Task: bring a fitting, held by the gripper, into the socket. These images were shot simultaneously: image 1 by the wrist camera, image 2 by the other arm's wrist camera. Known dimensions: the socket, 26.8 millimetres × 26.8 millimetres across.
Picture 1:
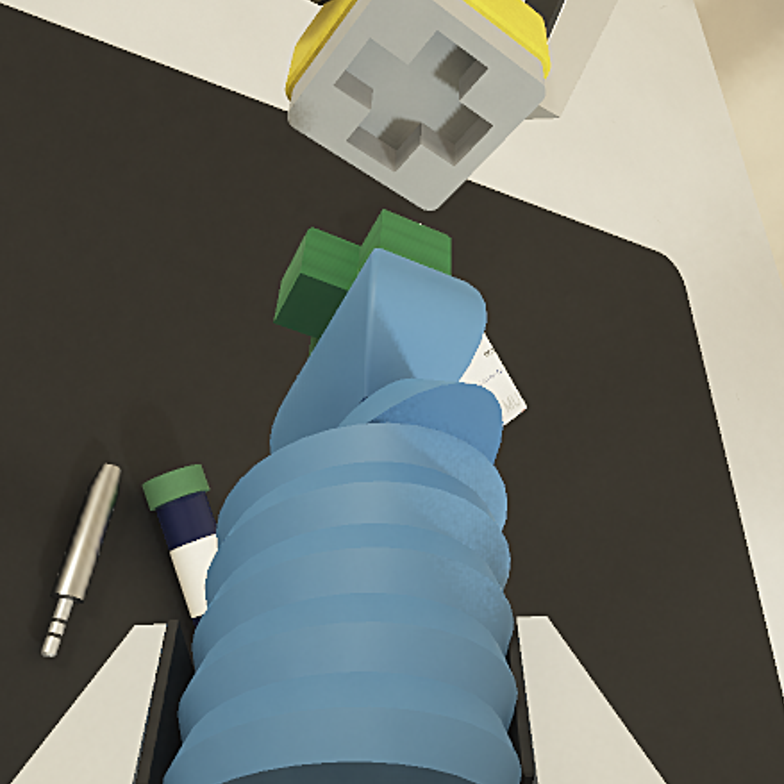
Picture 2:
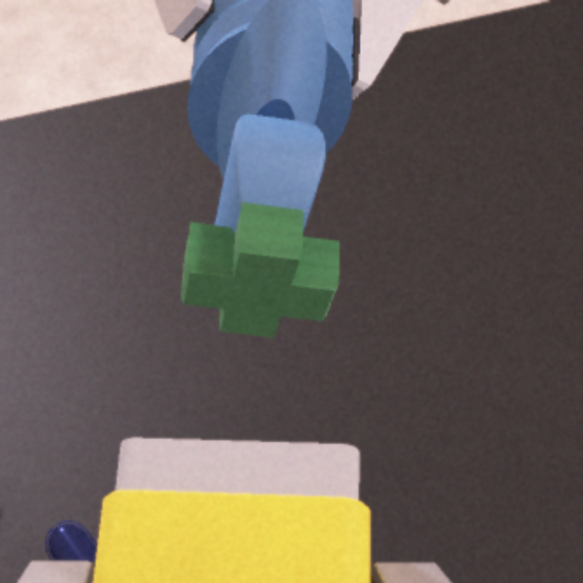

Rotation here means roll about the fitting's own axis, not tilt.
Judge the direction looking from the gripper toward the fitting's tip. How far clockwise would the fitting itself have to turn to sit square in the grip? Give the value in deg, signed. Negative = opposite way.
-26
